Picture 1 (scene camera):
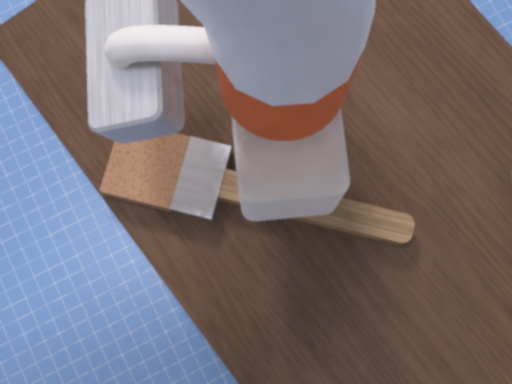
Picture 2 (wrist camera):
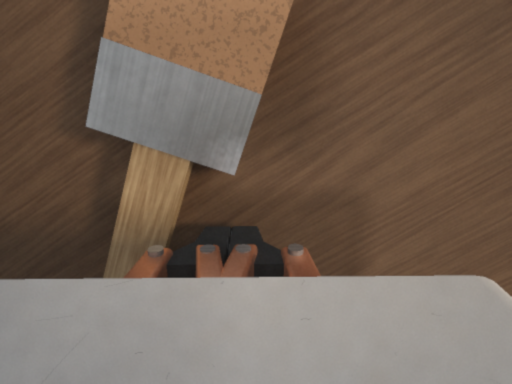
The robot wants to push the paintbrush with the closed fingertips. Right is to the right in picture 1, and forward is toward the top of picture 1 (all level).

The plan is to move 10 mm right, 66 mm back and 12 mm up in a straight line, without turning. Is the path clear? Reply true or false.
false
